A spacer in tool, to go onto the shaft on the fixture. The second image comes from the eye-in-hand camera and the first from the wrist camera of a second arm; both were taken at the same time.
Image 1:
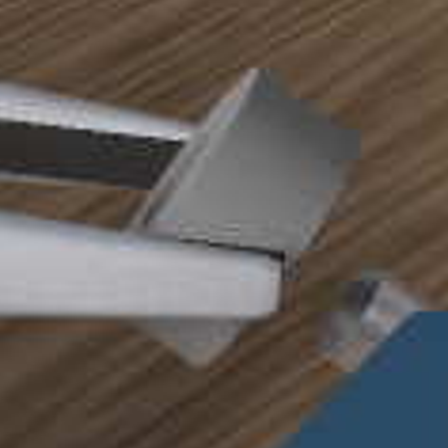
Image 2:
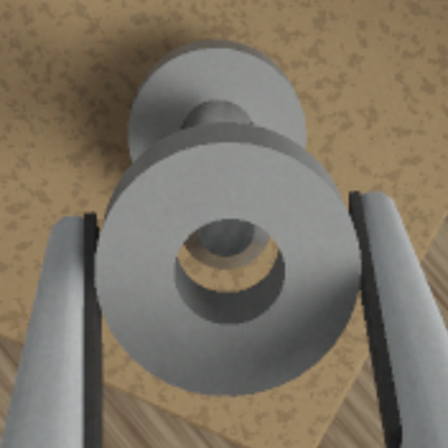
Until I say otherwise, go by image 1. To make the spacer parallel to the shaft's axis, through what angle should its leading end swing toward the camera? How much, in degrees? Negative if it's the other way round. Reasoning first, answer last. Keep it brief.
If it were straight, the spacer would be seen about 81° from end-on
It's seen about 81° from end-on
Its rear end leans 81 - 81 = 0°
Final answer: 0
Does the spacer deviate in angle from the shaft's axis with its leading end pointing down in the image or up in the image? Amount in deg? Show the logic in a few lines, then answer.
Leading end at (277, 254)
10 mm back along its center line: (181, 186)
If it were straight, that would be at (182, 186)
The difference has a component of 0.8 px down in the image
At about 11.74 px/mm, that's 0.8 / 11.74 = 0.1 mm
Its rear end leans asin(0.1 / 10) = 1° that way, so its leading end points up in the image
Final answer: Up, 1°
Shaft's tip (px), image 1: (335, 298)
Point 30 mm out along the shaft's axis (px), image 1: (47, 91)
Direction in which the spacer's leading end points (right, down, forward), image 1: [0.78, 0.56, 0.29]
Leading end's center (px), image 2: (227, 242)
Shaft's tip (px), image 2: (226, 229)
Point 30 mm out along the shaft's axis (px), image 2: (233, 313)
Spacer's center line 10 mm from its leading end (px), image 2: (229, 270)
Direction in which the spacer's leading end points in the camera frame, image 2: [-0.17, -0.25, 0.95]
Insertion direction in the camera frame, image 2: [-0.17, -0.24, 0.96]
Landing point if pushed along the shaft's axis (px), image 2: (226, 227)
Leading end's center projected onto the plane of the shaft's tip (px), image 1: (336, 297)
